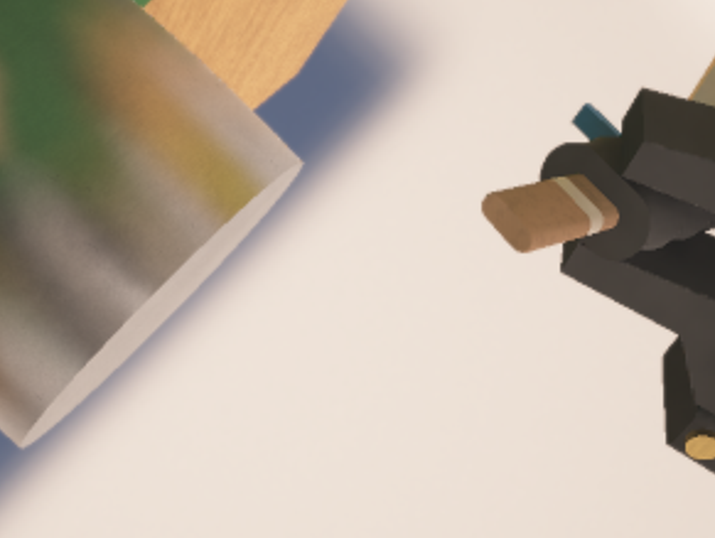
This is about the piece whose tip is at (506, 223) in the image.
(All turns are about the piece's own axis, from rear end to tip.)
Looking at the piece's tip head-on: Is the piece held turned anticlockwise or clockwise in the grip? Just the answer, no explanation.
Clockwise
